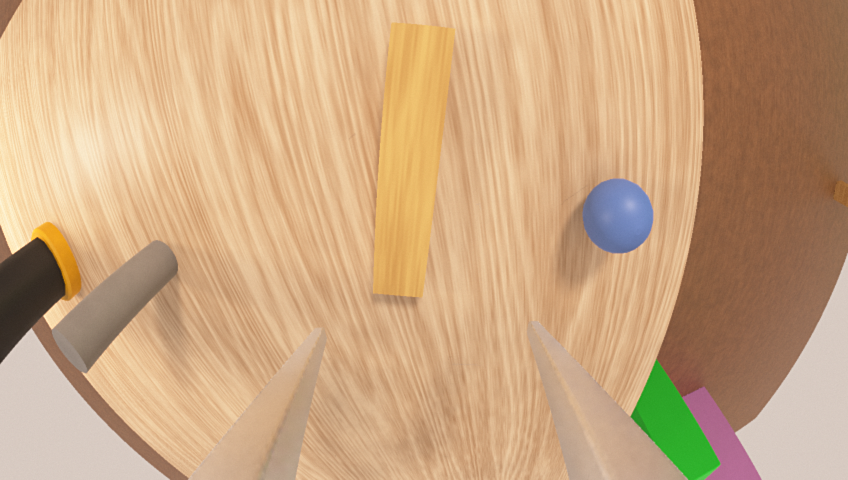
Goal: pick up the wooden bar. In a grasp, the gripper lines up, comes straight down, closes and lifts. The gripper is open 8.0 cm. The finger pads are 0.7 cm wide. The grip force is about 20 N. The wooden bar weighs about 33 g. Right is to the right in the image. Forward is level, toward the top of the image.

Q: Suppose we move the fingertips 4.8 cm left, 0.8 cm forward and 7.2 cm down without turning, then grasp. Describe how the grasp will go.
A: A finger hits the wooden bar on the way in.

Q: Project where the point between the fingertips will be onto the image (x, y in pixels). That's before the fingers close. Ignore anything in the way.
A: (340, 235)
